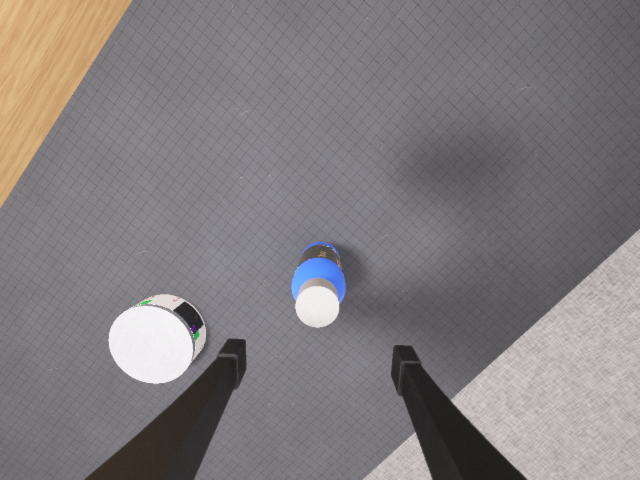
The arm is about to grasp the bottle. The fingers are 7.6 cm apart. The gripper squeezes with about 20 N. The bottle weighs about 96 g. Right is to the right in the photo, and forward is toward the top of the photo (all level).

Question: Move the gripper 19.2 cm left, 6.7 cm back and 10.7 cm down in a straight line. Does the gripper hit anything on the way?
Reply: No.
